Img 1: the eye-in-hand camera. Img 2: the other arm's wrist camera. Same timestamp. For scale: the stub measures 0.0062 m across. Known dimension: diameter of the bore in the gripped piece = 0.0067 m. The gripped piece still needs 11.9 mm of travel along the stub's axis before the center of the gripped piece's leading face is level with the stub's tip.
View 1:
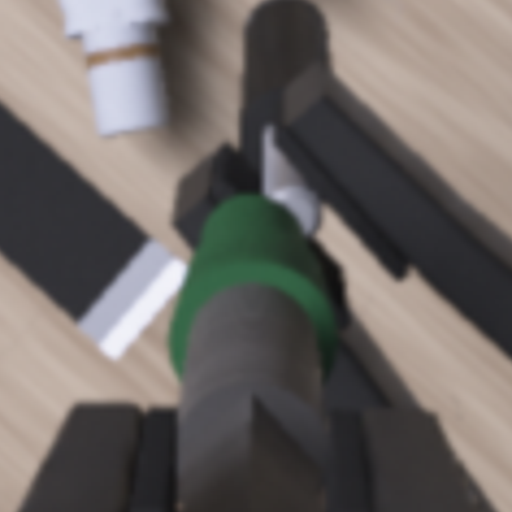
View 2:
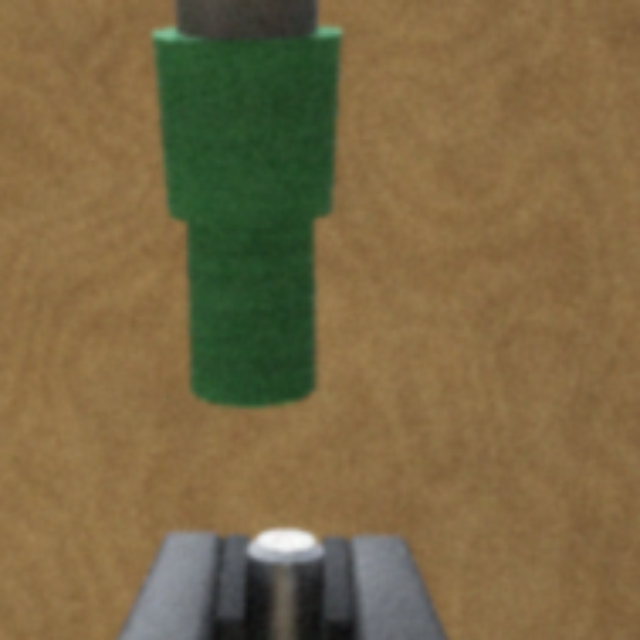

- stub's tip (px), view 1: (293, 217)
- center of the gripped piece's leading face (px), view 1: (253, 244)
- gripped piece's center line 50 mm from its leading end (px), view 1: (251, 431)
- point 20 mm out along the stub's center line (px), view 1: (296, 267)
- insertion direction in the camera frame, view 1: [0.03, -0.26, 0.97]
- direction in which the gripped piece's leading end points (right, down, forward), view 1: [0.02, -0.31, 0.95]
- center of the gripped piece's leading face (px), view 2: (253, 391)
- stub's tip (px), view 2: (285, 540)
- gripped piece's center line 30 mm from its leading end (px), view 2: (246, 21)
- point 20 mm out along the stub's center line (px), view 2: (290, 302)
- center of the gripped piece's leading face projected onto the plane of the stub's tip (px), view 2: (251, 528)
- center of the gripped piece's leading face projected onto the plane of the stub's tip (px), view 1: (254, 215)
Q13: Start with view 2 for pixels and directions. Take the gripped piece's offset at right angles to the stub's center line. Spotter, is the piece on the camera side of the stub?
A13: No
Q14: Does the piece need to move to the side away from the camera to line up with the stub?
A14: No
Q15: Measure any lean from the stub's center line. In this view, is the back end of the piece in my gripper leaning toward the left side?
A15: Yes
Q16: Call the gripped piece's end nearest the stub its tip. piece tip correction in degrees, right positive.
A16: -2
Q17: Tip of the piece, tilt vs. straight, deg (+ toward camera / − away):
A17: -2°
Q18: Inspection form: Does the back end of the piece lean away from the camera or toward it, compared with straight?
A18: The back end leans 2° toward the camera.
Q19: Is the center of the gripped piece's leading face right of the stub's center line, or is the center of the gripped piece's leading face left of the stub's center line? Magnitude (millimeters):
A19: left, 3 mm
